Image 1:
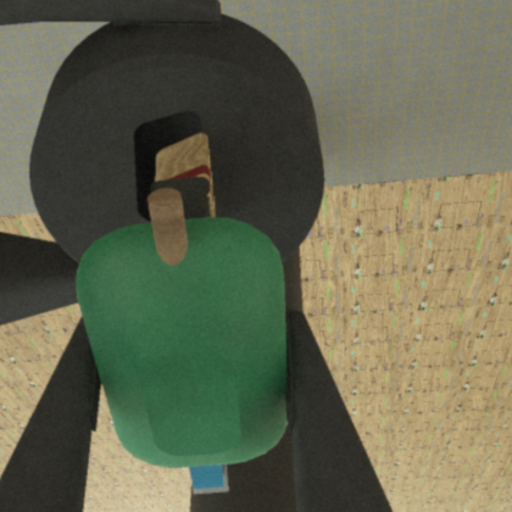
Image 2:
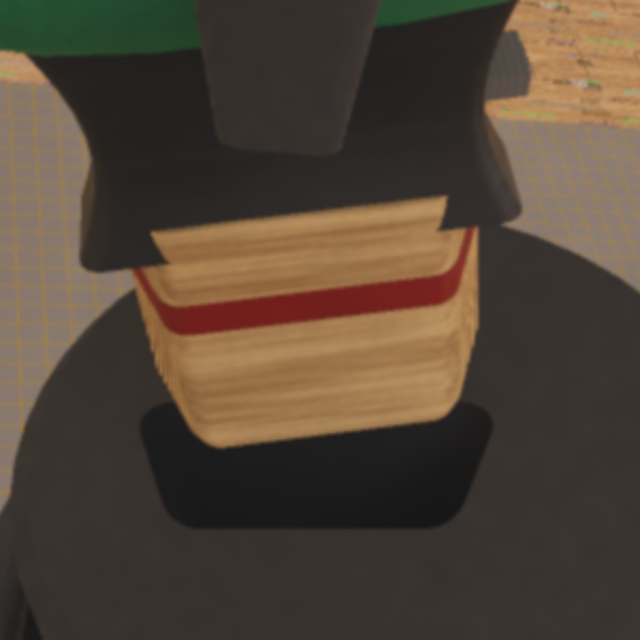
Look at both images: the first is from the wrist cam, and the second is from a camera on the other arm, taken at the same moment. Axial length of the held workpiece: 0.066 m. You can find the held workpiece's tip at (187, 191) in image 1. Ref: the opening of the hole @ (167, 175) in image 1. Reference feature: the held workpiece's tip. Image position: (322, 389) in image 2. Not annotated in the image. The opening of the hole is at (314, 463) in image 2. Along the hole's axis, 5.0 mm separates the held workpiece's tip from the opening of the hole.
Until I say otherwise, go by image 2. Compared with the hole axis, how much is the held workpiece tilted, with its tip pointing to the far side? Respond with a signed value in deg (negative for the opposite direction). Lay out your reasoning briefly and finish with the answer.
If it were straight, the held workpiece would be seen about 41° from end-on
It's seen about 44° from end-on
Its tail end leans 44 - 41 = 3° to the far side, so its tip points to the near side
=> -3
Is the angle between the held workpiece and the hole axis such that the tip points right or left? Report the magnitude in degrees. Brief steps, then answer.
Tip at (322, 389)
20 mm back along its center line: (300, 220)
If it were straight, that would be at (313, 226)
The difference has a component of 12.7 px left
At about 12.27 px/mm, that's 12.7 / 12.27 = 1.0 mm
Its tail end leans asin(1.0 / 20) = 3° that way, so its tip points right
=> 3 degrees right
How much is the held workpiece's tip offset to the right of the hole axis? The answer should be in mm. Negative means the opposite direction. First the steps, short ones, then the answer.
Tip at (322, 389), hole at (314, 463)
Gap along the axis ≈ 5.0 mm
Pushed straight in, it lands at (324, 423)
Its miss has a component of 12.4 px right
Scale that way ≈ 10.46 px/mm
Offset = 12.4 / 10.46 = 1.2 mm
=> 1.2
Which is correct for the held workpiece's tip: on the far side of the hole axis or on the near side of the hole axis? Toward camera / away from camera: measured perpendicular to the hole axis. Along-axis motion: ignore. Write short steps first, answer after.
Image 2: tip at (322, 389), hole at (314, 463)
Image 1: tip at (187, 191), hole at (167, 175)
Let g be the gap along the axis, d the offset away from image 2's camera, and s the offset to the right in image 2
s ≈ 1.2 mm
In image 2 it looks 6.8 mm out along the axis: 0.62 g + 0.79 d - 0.01 s = 6.8
In image 1 it looks 4.9 mm across the axis (right is positive): 0.99 d + 0.15 s = 4.9
Solving: g = 4.9 mm, d = 4.8 mm
=> Far side
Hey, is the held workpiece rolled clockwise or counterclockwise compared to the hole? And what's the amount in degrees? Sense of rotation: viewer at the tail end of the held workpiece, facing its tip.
7 degrees counterclockwise
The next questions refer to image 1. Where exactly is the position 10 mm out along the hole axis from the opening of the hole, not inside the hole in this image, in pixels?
(165, 201)
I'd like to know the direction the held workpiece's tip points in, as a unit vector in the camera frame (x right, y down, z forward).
[-0.02, -0.69, 0.72]
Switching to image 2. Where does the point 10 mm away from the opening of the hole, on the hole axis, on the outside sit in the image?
(310, 393)
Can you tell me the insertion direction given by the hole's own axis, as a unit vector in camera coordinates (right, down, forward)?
[0.00, 0.59, 0.81]
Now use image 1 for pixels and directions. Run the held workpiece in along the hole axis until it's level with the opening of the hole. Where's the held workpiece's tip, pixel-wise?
(188, 178)
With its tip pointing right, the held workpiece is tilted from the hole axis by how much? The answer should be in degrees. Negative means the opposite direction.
-2
